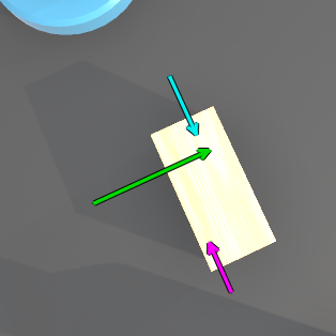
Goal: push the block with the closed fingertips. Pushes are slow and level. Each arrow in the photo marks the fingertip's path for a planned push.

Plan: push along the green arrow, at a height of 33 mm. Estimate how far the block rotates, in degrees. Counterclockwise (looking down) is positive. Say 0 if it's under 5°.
-42
